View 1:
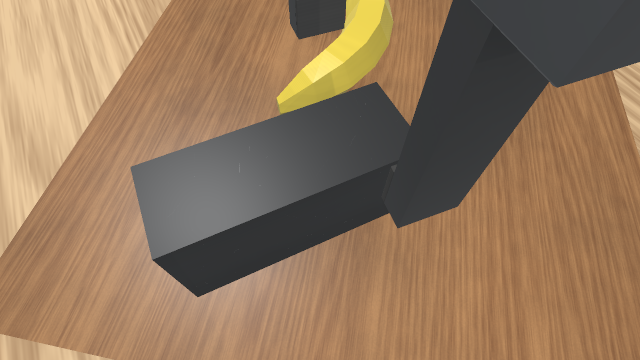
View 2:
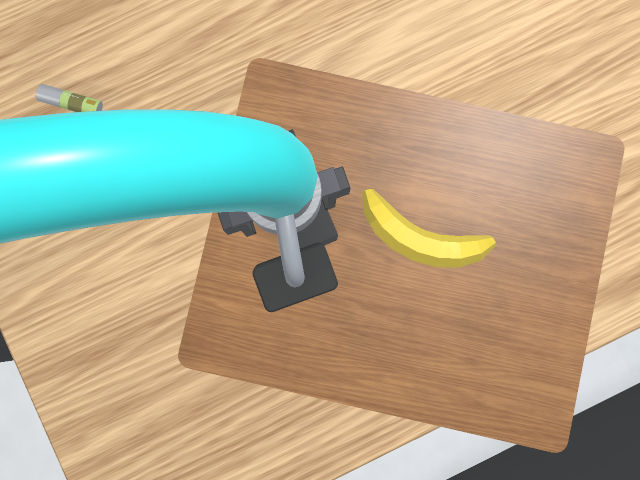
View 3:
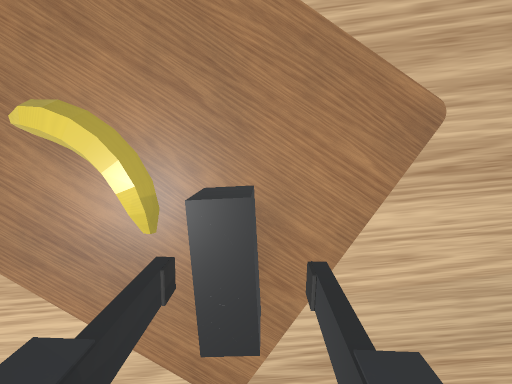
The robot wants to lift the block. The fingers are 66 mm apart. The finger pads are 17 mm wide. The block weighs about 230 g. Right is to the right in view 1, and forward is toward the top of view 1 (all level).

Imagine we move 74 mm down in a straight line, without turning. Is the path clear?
No.
